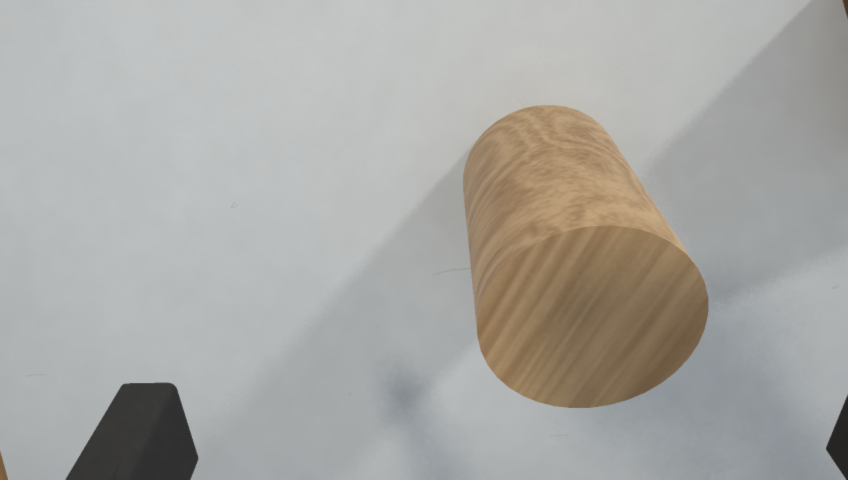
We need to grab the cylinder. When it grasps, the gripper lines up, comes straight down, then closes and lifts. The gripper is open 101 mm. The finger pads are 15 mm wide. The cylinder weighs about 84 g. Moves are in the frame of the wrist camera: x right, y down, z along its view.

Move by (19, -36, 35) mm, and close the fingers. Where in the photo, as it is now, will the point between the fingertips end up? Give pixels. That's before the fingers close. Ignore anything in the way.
(579, 200)

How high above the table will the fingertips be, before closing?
62 mm

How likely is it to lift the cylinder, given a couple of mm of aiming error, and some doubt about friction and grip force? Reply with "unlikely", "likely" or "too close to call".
unlikely

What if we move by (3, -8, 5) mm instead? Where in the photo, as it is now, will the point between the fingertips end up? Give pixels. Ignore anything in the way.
(521, 356)

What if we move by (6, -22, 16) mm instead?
(532, 271)

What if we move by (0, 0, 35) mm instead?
(487, 370)

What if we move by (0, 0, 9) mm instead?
(502, 402)

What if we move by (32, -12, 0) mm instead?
(713, 336)

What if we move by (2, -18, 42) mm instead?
(493, 283)

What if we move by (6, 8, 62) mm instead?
(500, 379)

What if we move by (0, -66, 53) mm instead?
(479, 81)
